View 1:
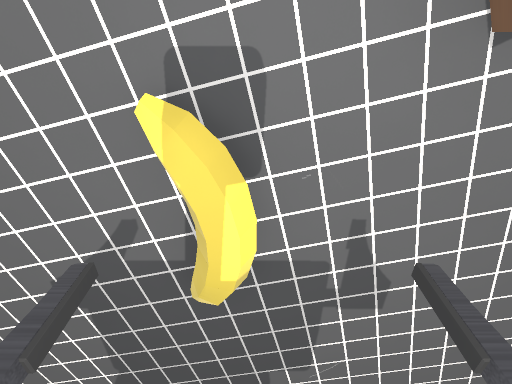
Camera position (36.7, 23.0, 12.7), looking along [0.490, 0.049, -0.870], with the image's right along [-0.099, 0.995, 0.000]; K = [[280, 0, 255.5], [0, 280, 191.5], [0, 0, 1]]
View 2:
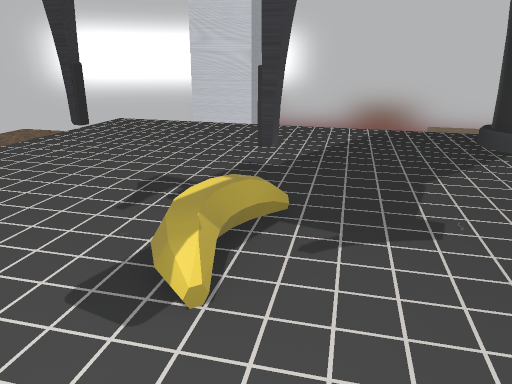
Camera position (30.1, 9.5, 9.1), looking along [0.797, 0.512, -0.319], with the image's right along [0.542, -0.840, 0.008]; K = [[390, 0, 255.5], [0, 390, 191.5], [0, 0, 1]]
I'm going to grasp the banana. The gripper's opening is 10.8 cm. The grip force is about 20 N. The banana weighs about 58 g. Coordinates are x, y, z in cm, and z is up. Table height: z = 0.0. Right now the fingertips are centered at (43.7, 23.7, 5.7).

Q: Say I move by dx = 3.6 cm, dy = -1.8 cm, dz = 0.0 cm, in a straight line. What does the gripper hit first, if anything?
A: Nothing

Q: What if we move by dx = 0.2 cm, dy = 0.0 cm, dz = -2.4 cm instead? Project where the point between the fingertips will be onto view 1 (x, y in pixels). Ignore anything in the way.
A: (254, 229)

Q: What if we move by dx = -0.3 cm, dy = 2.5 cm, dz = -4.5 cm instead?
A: (307, 199)

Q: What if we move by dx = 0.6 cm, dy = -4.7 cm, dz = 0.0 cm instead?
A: (118, 270)

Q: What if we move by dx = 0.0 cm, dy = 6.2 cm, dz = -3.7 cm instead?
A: (386, 220)

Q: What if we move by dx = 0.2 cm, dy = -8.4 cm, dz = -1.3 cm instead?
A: (28, 230)

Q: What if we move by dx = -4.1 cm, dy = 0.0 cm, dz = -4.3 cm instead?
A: (265, 116)

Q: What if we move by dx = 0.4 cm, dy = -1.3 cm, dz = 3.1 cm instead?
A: (203, 365)
